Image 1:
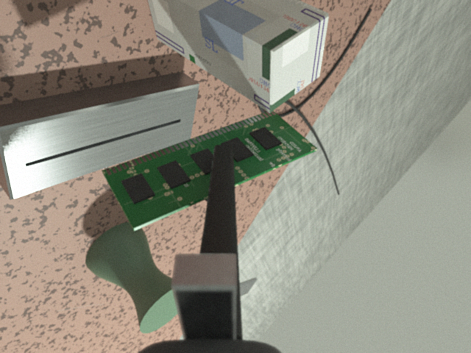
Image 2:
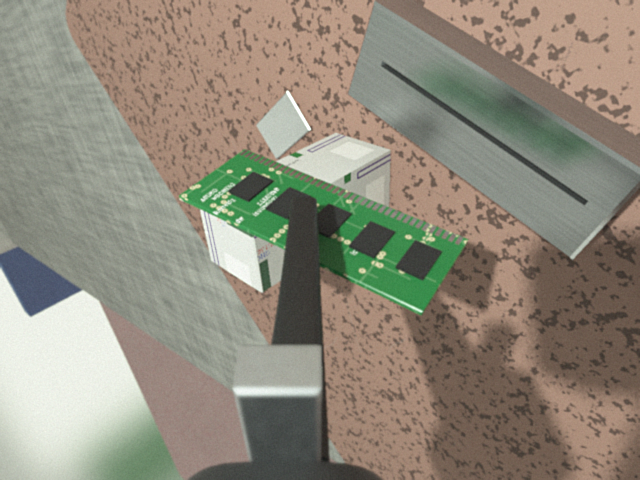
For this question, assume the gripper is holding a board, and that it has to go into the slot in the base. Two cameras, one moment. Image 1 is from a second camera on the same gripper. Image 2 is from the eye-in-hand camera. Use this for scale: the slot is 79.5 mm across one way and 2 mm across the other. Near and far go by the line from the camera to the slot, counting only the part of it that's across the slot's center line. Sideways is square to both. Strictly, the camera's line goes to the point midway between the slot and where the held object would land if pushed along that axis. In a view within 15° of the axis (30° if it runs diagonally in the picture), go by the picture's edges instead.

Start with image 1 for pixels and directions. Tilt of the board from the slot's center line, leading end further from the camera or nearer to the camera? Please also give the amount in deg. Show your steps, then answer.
Leading end at (195,138)
30 mm back along its center line: (233,182)
If it were straight, that would be at (245,178)
The difference has a component of 4.9 px nearer to the camera
At about 1.21 px/mm, that's 4.9 / 1.21 = 4.0 mm
Its rear end leans asin(4.0 / 30) = 8° that way, so its leading end points further from the camera
Final answer: 8° further

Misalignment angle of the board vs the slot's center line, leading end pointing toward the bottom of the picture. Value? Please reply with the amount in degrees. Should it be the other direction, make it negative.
-8

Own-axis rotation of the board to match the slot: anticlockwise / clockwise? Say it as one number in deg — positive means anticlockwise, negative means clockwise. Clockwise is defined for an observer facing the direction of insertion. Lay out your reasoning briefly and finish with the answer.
Across its leading end, its midline runs from (106,170) to (268,111)
Matched to the slot, that would run from (104,154) to (265,125)
So it's rolled about 12° anticlockwise
Final answer: -12
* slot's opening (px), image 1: (114,139)
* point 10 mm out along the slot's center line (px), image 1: (125,150)
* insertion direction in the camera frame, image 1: [-0.69, -0.56, 0.46]
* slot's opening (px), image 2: (475,127)
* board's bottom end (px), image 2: (346,191)
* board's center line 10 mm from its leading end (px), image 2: (329,208)
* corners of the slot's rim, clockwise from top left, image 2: (385,62), (584,198), (580,202), (383,67)
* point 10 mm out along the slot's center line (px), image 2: (458,137)
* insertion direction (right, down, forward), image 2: [0.69, -0.44, 0.58]
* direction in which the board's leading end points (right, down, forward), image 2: [0.54, -0.56, 0.63]
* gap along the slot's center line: 38.2 mm
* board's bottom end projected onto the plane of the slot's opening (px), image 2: (417,149)
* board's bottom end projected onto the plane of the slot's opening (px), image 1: (143,96)
